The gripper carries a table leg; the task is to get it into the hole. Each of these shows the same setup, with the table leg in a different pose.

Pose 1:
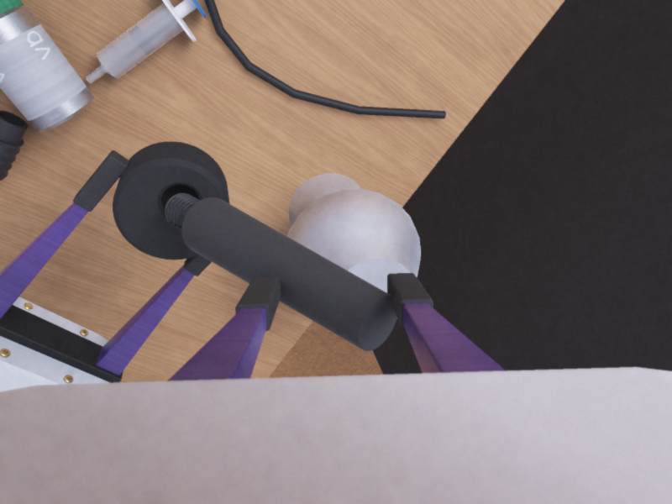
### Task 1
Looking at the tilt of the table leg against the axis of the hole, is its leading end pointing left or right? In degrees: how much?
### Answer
Left, 30.4°
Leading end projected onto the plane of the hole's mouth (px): [180, 202]
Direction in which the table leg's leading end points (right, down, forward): [-0.70, -0.35, 0.62]

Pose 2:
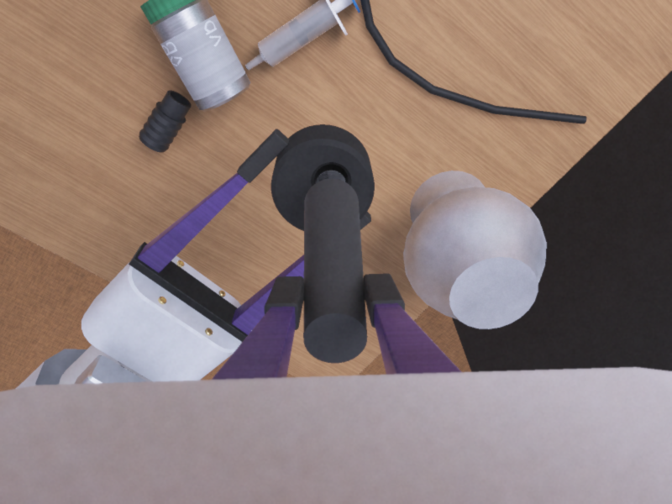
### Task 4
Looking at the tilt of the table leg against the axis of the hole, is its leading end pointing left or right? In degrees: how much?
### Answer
0.0°
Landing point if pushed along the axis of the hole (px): [330, 181]
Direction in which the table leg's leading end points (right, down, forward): [-0.01, -0.50, 0.87]
